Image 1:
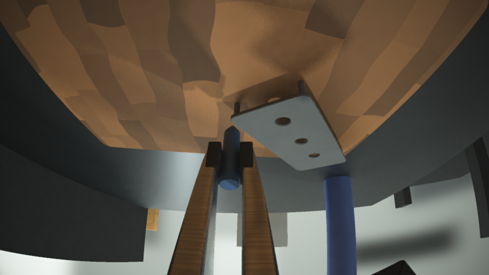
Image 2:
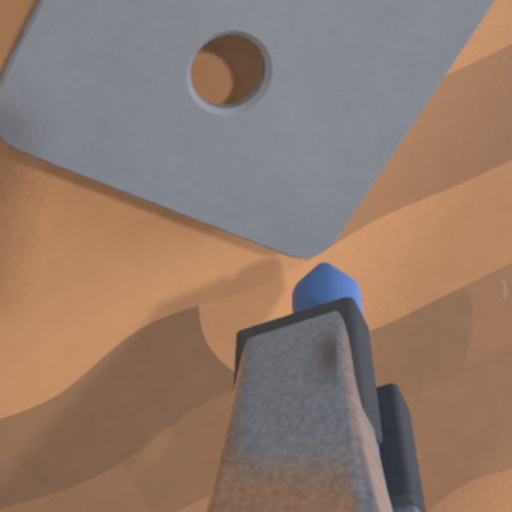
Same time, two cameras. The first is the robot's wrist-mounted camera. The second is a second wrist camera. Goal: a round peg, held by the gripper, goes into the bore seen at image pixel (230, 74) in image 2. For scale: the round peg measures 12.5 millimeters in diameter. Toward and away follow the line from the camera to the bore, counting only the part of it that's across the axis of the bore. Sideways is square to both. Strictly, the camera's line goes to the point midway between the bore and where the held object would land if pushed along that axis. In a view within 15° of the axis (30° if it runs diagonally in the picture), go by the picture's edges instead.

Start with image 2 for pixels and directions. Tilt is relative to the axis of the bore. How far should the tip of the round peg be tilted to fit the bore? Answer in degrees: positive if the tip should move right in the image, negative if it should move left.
-18.9°
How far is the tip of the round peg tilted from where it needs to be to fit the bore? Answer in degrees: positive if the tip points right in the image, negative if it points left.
+18.9°
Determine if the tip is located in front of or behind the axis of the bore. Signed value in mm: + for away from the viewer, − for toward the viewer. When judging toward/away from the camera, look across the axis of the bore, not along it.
40.3
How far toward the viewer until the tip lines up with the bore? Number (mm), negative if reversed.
40.3
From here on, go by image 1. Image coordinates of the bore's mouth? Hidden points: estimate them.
(283, 121)
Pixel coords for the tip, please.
(232, 127)
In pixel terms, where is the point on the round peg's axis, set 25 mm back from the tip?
(231, 150)
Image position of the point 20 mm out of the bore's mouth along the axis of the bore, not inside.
(284, 144)
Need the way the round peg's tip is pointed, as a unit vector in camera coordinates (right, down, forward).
[0.00, -0.70, 0.71]
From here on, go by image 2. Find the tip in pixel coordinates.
(324, 269)
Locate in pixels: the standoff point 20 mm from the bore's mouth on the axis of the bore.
(267, 121)
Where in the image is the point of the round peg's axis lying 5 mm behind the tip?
(325, 287)
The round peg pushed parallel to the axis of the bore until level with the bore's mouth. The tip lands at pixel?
(311, 250)
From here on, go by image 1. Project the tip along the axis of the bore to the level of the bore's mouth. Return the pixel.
(233, 119)
